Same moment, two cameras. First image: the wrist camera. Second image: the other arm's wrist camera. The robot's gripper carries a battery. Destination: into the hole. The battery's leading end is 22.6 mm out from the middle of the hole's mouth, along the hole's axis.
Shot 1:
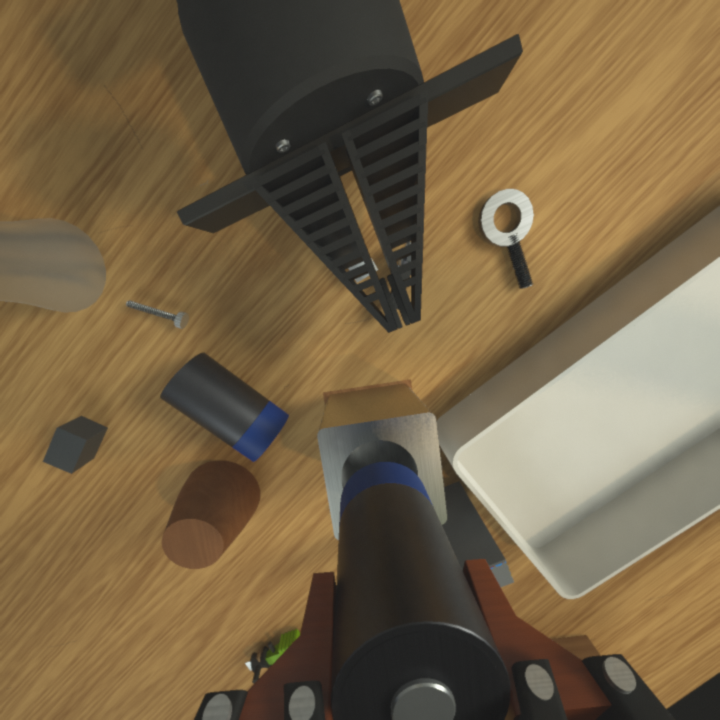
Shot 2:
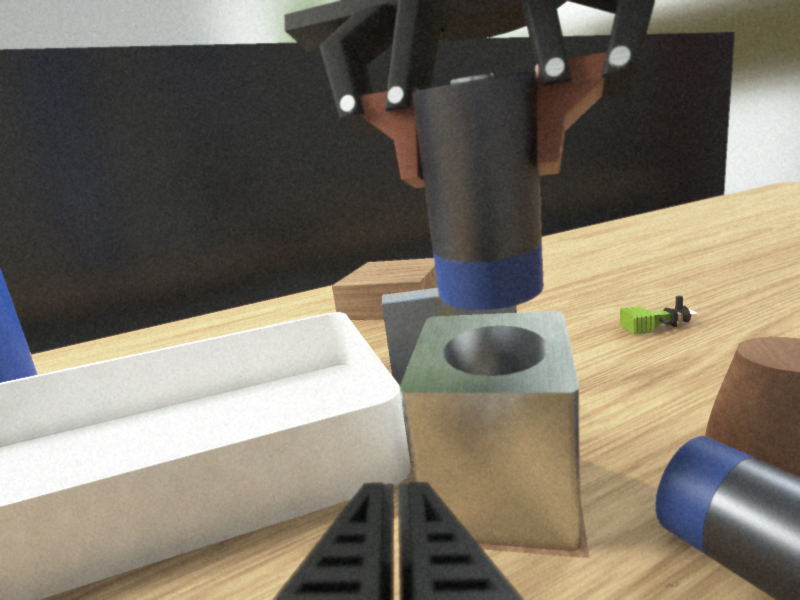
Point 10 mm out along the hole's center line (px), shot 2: (492, 322)
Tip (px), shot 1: (383, 502)

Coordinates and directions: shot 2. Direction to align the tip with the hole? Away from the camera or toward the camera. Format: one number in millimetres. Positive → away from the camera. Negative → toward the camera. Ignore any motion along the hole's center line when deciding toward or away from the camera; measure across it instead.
+2.2

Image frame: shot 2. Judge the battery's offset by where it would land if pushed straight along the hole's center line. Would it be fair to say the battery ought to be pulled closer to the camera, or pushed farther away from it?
pushed
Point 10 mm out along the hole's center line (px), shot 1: (382, 489)
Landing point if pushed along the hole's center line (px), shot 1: (378, 472)
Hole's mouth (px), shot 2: (494, 348)

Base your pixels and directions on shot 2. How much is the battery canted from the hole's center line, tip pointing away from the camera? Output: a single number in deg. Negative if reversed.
0
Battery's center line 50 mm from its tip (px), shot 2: (475, 124)
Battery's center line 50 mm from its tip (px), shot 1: (410, 640)
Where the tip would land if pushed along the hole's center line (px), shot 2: (495, 351)
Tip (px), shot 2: (490, 289)

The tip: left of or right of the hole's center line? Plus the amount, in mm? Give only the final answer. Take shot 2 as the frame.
Right, 0.3 mm

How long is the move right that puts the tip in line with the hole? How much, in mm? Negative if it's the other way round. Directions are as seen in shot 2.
-0.3
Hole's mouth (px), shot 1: (379, 477)

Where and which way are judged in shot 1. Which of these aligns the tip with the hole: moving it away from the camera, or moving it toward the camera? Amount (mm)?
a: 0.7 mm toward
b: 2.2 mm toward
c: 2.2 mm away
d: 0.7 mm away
c

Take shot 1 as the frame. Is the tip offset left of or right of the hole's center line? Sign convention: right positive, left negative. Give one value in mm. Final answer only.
-0.3
